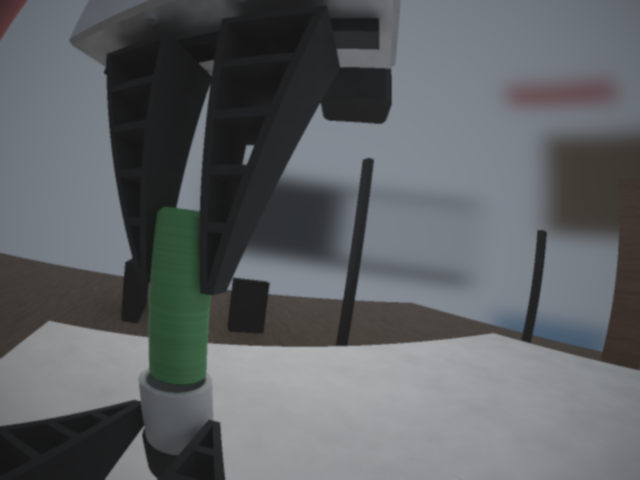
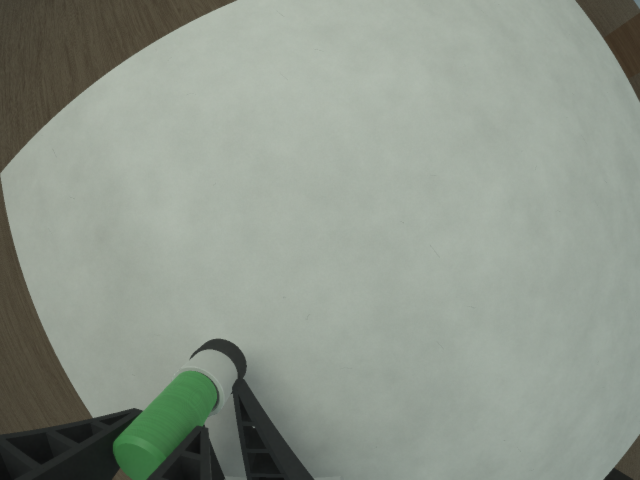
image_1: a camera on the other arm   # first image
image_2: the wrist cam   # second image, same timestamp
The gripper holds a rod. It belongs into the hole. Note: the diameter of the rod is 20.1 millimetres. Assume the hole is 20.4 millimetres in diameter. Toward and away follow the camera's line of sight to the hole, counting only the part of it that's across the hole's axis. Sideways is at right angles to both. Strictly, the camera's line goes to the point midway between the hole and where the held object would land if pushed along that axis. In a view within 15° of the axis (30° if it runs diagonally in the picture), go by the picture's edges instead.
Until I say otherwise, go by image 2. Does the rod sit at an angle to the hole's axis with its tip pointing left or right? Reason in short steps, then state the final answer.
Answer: Tip at (196, 390)
50 mm back along its center line: (146, 457)
If it were straight, that would be at (140, 455)
The difference has a component of 6.0 px right
At about 3.42 px/mm, that's 6.0 / 3.42 = 1.8 mm
Its back end leans asin(1.8 / 50) = 2° that way, so its tip points left
Answer: Left

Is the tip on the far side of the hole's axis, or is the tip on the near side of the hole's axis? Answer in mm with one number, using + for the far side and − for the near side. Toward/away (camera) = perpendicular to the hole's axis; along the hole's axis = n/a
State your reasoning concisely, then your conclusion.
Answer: Image 2: tip at (196, 390), hole at (196, 393)
Image 1: tip at (177, 374), hole at (175, 377)
Let g be the gap along the axis, d the offset away from image 2's camera, and s the offset to the right in image 2
s ≈ -1.1 mm
In image 2 it looks -0.9 mm out along the axis: 0.58 g + 0.81 d + 0.01 s = -0.9
In image 1 it looks 1.1 mm out along the axis: 0.9 g - 0.14 d - 0.41 s = 1.1
Solving: g = 0.5 mm, d = -1.5 mm
Answer: -1.5
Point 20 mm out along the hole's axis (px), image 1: (173, 321)
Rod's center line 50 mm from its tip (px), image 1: (186, 226)
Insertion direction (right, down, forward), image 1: [-0.08, 1.00, -0.02]
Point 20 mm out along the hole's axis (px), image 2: (178, 414)
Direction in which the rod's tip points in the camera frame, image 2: [-0.05, 0.02, 1.00]
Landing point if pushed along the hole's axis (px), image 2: (196, 389)
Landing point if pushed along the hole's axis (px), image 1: (177, 375)
